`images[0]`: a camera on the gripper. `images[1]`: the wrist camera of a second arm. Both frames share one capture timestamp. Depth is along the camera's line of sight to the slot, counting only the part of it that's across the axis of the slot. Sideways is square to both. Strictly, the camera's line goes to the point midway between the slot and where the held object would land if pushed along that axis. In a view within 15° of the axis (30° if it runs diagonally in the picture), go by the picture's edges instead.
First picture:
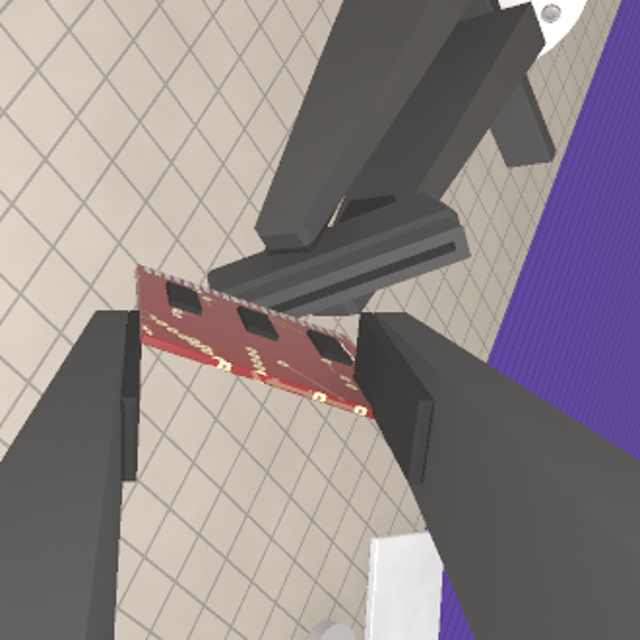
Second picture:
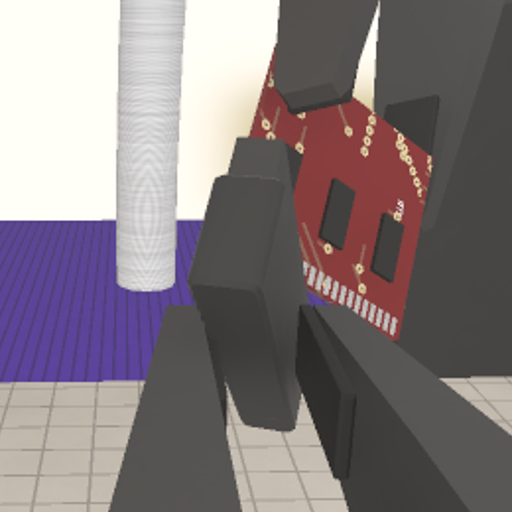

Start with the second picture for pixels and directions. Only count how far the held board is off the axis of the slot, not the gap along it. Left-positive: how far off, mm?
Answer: -7.8 mm

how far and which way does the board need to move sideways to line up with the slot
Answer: 7.8 mm left

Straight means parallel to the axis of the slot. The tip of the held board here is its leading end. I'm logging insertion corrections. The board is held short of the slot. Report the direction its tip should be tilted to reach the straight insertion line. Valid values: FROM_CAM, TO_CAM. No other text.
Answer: TO_CAM

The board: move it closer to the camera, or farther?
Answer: Closer

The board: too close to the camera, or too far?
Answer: Too far

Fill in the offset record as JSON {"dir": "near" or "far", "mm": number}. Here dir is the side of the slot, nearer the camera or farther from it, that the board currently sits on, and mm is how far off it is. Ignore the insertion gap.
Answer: {"dir": "far", "mm": 19.0}

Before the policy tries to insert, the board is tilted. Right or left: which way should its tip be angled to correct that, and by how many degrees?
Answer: Right, 2 degrees

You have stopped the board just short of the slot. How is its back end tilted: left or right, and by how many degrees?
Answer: Right, 2°
